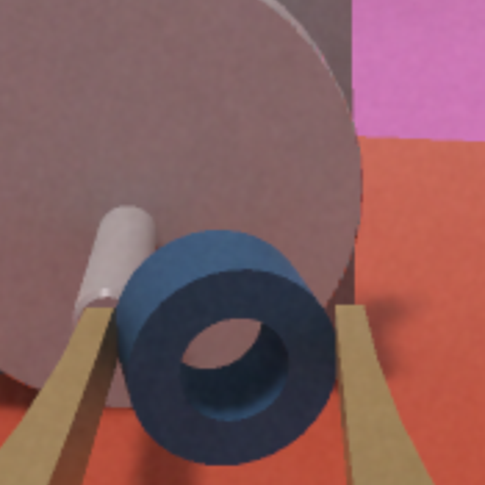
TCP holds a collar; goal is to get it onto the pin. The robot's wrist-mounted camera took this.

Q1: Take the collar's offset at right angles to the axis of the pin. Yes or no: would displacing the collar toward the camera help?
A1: No
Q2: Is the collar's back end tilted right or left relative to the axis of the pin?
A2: right
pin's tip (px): x=107, y=324
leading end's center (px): x=211, y=321
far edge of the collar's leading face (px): x=199, y=410
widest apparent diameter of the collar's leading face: 198 px
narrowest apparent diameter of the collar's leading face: 176 px
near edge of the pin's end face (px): x=110, y=297
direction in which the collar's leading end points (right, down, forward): [-0.19, -0.28, 0.94]
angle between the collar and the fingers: 15.1°
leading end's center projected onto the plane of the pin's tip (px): x=211, y=251
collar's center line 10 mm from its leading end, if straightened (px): x=211, y=359
